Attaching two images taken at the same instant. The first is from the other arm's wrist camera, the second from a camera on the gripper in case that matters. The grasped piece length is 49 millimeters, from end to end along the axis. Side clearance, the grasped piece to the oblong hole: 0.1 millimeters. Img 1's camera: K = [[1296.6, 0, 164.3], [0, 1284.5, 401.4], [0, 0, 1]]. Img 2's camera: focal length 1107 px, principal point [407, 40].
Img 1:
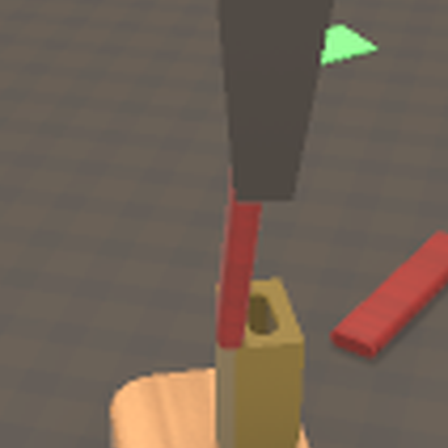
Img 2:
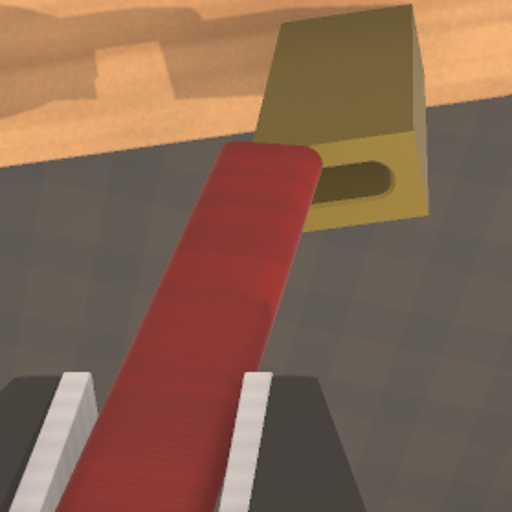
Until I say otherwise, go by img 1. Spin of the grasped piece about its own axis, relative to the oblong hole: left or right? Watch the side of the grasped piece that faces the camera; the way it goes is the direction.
Left
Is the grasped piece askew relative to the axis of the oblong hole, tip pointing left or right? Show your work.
Tip at [229, 327]
20 mm back along its center line: [241, 229]
If it were straight, that would be at [230, 219]
The difference has a component of 11.2 px right
At about 6.81 px/mm, that's 11.2 / 6.81 = 1.6 mm
Its tail end leans asin(1.6 / 20) = 5° that way, so its tip points left
Answer: Left
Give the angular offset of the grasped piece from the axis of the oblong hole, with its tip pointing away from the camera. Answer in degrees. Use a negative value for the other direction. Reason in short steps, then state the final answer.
Tip at [229, 327]
20 mm back along its center line: [241, 229]
If it were straight, that would be at [230, 219]
The difference has a component of 8.6 px closer to the camera
At about 3.59 px/mm, that's 8.6 / 3.59 = 2.4 mm
Its tail end leans asin(2.4 / 20) = 7° that way, so its tip points farther from the camera
Answer: 7
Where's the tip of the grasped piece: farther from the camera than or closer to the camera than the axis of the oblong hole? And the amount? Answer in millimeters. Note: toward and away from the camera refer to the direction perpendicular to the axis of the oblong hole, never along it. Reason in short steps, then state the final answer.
Img 1: tip at [229, 327], oblong hole at [258, 312]
Img 2: tip at [271, 156], oblong hole at [340, 185]
Let g be the gap along the axis, d the offset away from img 1's camera, and s the offset to the right in img 1
s ≈ -4.7 mm
In img 1 it looks -2.5 mm out along the axis: 0.81 g + 0.58 d + 0.01 s = -2.5
In img 2 it looks -7.6 mm across the axis (right is positive): 1.0 d + 0.06 s = -7.6
Solving: g = 2.2 mm, d = -7.3 mm
Answer: Closer, 7.3 mm
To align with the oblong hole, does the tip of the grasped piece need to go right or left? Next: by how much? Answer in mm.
Right, 4.7 mm
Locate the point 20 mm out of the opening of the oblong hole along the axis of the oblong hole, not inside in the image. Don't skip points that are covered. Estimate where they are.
[261, 207]
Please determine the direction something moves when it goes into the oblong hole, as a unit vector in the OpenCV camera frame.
[0.02, 0.77, 0.64]
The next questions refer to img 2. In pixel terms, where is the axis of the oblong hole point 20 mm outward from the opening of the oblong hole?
[329, 302]
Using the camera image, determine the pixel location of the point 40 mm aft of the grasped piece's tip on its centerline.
[152, 467]
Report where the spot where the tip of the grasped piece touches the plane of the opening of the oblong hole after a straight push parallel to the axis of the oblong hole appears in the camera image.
[274, 146]
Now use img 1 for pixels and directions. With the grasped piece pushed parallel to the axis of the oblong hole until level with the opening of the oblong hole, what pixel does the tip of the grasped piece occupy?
[228, 339]
